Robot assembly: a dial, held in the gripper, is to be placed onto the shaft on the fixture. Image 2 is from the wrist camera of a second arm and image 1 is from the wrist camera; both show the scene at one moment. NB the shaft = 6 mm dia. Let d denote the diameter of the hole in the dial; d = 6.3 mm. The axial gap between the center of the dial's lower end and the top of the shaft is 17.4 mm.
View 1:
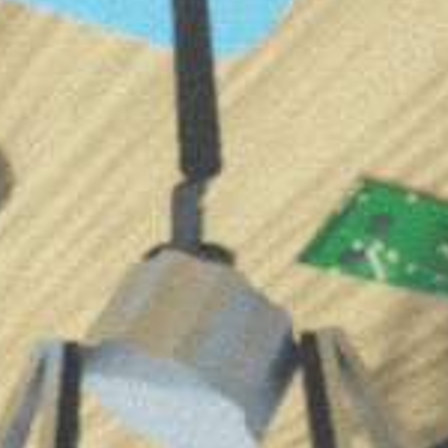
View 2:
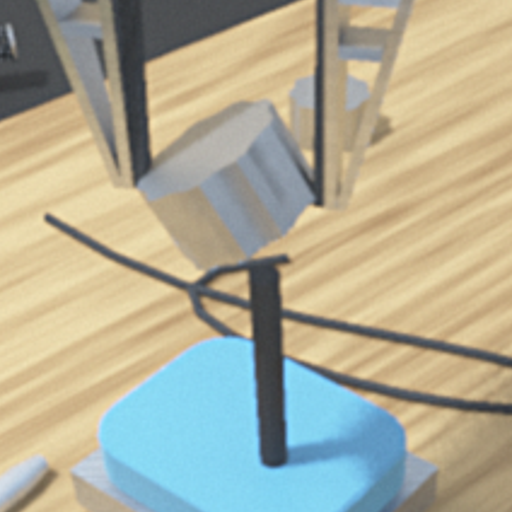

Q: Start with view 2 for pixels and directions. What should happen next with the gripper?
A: Swing the dial's tail end 28° right and 7° closer to the camera, pivoting on its leading end. Move the dial 1.5 mm right and 9.3 mm farther from the camera. Then guide it straight on.
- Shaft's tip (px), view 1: (200, 167)
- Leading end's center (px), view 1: (214, 317)
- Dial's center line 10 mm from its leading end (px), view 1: (178, 378)
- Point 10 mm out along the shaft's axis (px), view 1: (204, 226)
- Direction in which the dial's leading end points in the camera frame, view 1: [0.47, -0.73, 0.50]
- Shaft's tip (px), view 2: (264, 274)
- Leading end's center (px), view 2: (252, 220)
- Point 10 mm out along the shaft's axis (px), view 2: (261, 226)
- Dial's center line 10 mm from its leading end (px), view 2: (219, 170)
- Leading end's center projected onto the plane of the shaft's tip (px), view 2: (257, 306)
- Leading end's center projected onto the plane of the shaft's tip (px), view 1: (208, 212)
